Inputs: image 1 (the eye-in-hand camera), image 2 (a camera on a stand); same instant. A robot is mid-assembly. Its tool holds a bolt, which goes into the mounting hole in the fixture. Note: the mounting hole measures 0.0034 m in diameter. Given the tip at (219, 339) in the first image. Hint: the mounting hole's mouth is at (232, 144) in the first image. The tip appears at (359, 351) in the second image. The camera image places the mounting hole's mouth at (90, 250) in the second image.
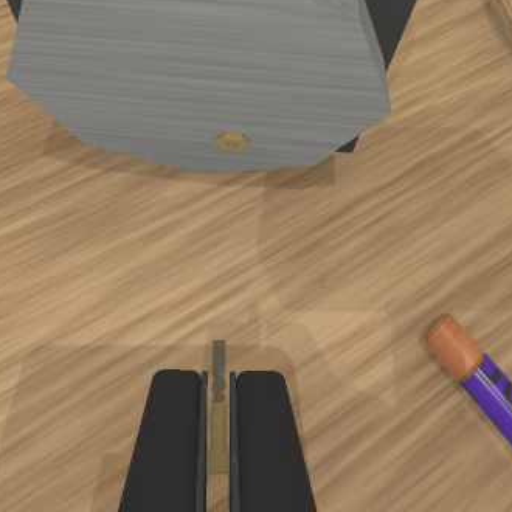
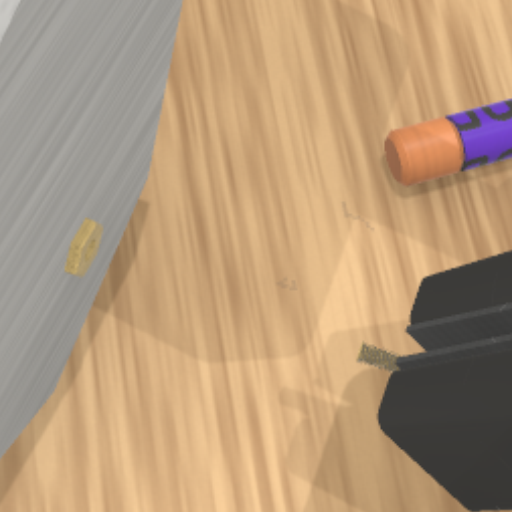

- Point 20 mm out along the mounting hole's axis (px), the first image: (225, 229)
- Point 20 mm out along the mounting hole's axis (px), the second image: (219, 301)
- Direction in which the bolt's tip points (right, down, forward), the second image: [-0.95, -0.27, 0.18]
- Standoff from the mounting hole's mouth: 40.6 mm
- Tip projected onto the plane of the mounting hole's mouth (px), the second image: (91, 245)
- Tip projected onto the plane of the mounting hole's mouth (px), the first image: (234, 143)

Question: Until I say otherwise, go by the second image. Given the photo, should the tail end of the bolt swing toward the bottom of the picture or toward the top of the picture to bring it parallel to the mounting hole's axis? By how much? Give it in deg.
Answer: 3 degrees down

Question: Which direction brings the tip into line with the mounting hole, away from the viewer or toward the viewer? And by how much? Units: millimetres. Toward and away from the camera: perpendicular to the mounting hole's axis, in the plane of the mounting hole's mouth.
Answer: 0.5 mm away

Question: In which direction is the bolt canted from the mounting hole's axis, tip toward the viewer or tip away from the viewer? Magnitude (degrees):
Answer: 4 degrees toward

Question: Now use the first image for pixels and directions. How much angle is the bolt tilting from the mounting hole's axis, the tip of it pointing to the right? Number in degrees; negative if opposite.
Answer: -5

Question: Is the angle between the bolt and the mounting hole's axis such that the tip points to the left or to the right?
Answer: Left
